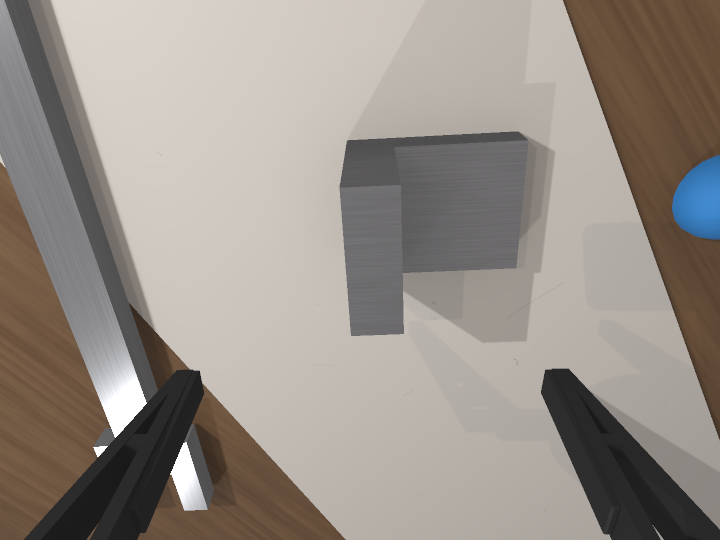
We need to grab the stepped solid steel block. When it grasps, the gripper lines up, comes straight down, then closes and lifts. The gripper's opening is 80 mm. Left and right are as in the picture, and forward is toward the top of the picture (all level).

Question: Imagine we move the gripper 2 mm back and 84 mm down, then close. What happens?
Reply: It's held firmly, and lifts cleanly.
